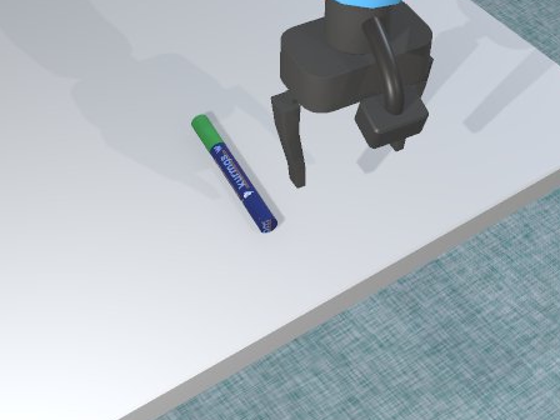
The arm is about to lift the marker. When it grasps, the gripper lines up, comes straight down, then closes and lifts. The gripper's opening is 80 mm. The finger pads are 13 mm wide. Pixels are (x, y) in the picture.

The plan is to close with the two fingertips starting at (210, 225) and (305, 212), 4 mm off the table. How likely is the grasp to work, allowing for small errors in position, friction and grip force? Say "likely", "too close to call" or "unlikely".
likely
